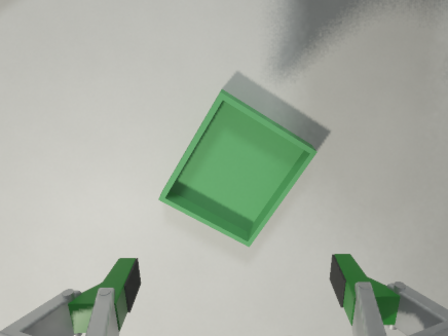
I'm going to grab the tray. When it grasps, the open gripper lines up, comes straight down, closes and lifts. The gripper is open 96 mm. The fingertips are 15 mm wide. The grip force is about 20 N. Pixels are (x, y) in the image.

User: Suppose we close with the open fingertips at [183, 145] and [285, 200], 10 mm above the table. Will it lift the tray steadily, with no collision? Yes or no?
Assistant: Yes
